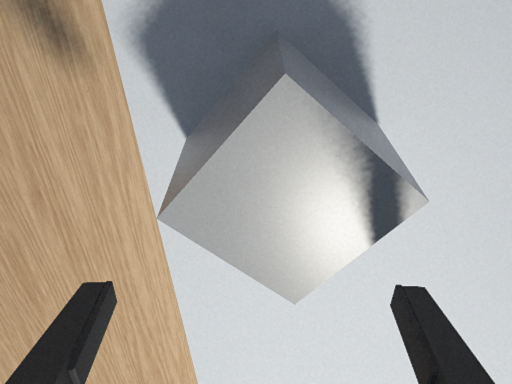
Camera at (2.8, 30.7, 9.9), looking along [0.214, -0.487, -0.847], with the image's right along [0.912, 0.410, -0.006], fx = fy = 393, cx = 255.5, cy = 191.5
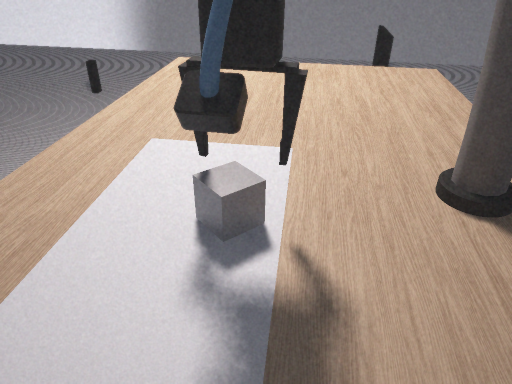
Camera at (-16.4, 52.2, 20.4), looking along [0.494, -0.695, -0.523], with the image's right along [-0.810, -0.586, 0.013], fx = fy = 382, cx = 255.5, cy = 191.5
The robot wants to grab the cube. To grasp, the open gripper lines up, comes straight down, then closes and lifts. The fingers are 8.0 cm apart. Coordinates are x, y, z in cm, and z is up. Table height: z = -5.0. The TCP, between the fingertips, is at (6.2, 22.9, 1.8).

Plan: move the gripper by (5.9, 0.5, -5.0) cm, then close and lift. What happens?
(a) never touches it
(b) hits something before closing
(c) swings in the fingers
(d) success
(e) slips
b

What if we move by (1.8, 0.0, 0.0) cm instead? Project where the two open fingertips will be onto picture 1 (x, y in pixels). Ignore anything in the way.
(175, 308) and (442, 312)

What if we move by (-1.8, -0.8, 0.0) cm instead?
(47, 290) and (324, 294)

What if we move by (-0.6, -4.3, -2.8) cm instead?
(96, 304) and (296, 307)

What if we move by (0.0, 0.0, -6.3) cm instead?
(161, 180) and (349, 182)

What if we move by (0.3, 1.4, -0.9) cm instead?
(147, 239) and (421, 243)
